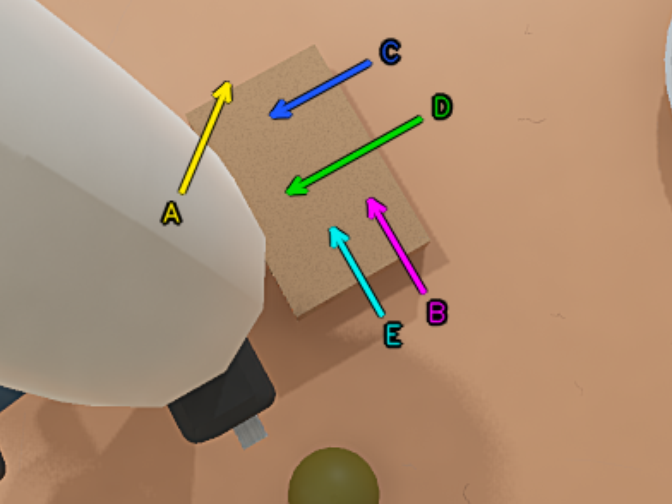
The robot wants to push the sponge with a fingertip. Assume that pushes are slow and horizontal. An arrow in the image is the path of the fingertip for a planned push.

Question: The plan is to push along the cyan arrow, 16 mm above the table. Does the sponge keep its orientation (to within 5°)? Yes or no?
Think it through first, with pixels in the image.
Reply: The push goes from (381, 314) to (333, 230).
In the image, it goes mostly up.
The center of mass is at (306, 182).
The push's line passes through the center of mass.
Pushing up, through the center of mass, slides it with almost no turn.
Answer: Yes
